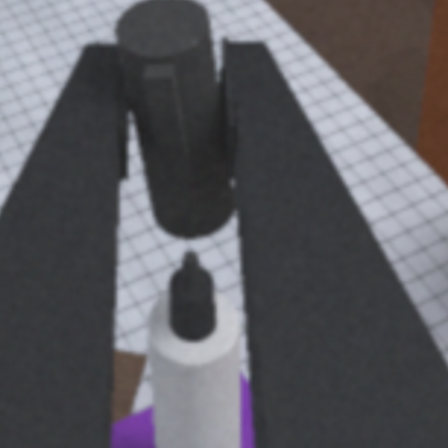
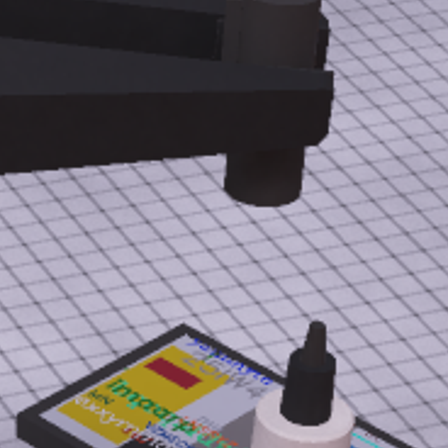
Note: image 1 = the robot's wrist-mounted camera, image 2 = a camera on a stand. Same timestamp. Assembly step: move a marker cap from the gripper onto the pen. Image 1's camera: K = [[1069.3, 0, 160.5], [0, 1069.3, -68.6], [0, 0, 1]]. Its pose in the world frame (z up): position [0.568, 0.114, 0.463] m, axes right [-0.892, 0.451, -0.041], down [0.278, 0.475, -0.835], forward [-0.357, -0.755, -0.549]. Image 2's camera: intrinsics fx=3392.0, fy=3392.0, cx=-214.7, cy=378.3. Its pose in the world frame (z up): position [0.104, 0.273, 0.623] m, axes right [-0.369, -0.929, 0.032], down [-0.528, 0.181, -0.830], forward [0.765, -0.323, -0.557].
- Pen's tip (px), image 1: [190, 256]
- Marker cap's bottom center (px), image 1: [193, 207]
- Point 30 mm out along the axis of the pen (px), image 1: [185, 128]
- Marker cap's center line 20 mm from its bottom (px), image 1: [177, 110]
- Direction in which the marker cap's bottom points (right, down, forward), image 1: [0.13, 0.82, 0.56]
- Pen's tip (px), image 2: [317, 324]
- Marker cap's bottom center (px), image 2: [262, 191]
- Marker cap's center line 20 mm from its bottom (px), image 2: [273, 79]
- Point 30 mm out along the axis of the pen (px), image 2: [339, 171]
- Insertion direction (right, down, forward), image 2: [-0.03, 0.83, 0.56]
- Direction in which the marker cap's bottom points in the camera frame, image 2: [-0.02, 0.88, 0.48]
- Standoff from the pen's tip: 25.6 mm
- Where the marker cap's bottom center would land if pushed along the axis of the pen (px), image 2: [245, 322]
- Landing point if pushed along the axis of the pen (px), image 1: [197, 316]
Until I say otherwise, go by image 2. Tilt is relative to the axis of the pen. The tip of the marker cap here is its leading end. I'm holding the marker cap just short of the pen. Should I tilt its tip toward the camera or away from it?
Away from the camera.
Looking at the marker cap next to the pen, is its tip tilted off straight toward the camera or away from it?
Its tip is tilted off toward the camera.
